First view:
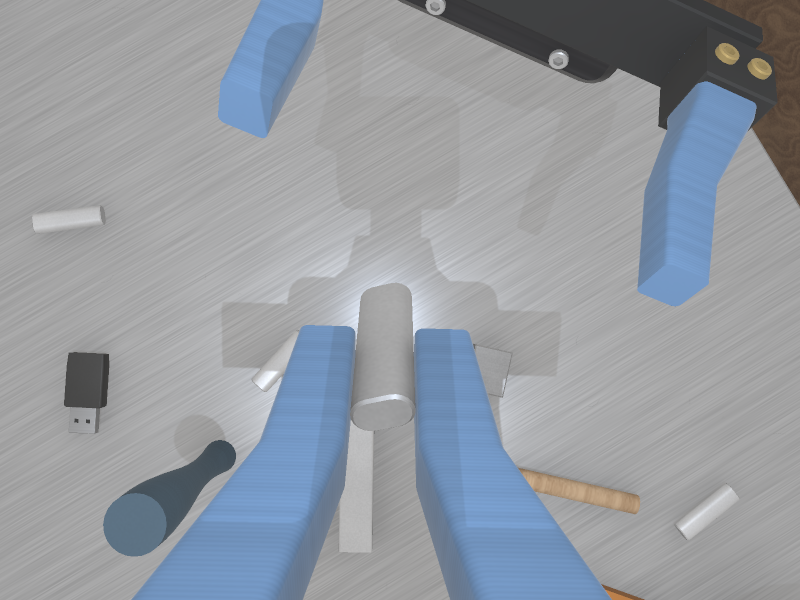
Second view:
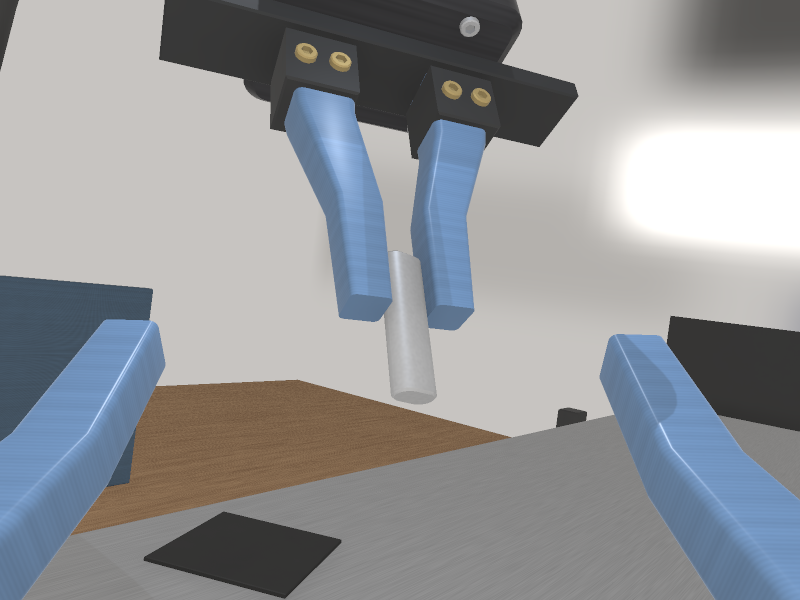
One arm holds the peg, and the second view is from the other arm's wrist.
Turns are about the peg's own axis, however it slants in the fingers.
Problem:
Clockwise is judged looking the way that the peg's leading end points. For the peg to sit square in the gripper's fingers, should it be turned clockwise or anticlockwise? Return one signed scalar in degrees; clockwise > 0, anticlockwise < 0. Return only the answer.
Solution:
17
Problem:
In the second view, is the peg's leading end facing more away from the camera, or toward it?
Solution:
Toward
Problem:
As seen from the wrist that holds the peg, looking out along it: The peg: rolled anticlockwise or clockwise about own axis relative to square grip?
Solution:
Anticlockwise
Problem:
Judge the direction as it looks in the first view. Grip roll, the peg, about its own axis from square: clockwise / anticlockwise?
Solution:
Anticlockwise
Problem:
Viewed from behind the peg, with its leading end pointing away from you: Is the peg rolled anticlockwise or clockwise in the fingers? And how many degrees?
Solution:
Anticlockwise, 17°
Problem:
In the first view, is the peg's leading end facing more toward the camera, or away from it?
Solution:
Away
